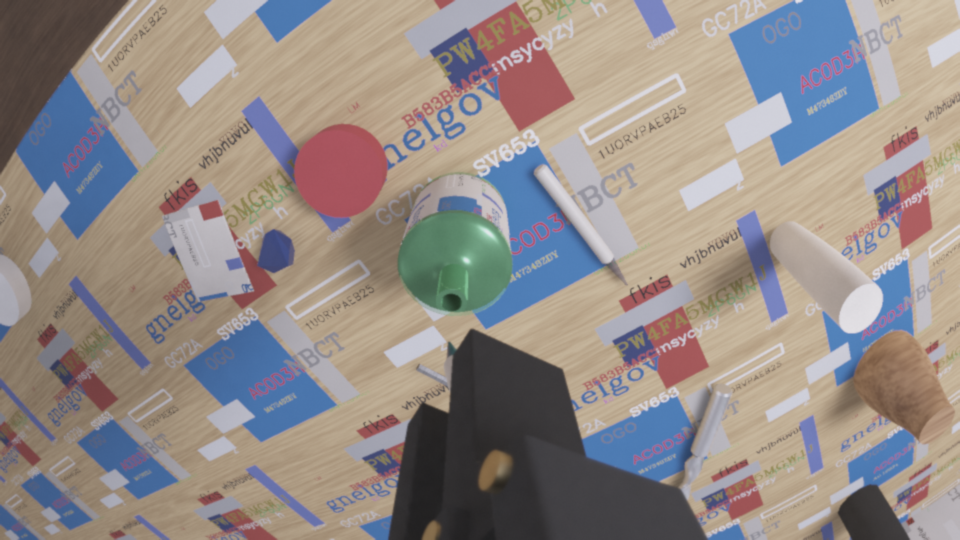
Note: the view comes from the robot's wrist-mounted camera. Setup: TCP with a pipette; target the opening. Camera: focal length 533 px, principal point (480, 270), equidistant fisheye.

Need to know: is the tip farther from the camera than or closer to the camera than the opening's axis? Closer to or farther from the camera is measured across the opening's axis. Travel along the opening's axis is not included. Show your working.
Tip at (449, 343), opening at (451, 302)
Gap along the axis ≈ 24.7 mm
Pushed straight in, it lands at (452, 300)
Its miss has a component of 2.4 px closer to the camera
Scale that way ≈ 2.6 px/mm
Offset = 2.4 / 2.6 = 0.9 mm
Final answer: closer

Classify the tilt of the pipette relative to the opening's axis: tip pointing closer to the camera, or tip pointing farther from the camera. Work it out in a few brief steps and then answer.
Tip at (449, 343)
10 mm back along its center line: (453, 355)
If it were straight, that would be at (447, 363)
The difference has a component of 8.1 px closer to the camera
At about 2.91 px/mm, that's 8.1 / 2.91 = 2.8 mm
Its rear end leans asin(2.8 / 10) = 16° that way, so its tip points farther from the camera
Final answer: farther
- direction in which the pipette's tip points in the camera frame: [-0.16, -0.20, 0.97]
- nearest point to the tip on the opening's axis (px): (447, 345)
